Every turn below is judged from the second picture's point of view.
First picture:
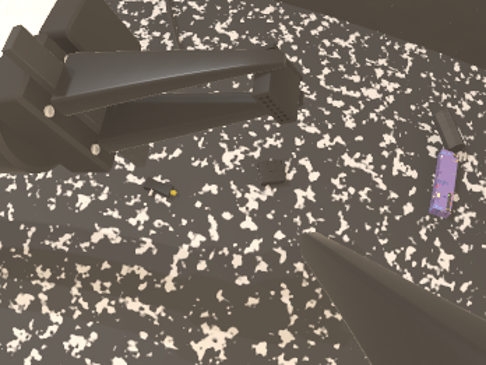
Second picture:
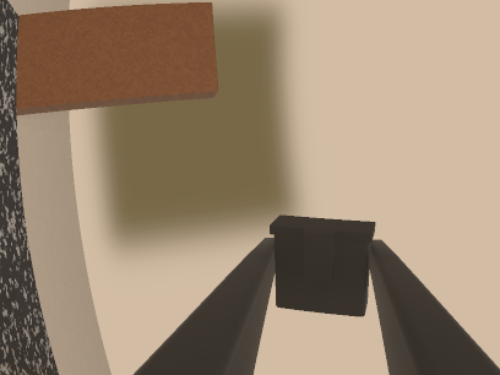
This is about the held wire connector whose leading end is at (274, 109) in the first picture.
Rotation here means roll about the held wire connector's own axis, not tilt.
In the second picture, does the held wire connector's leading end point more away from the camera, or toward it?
away

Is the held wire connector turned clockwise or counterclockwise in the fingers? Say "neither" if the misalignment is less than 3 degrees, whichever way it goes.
clockwise
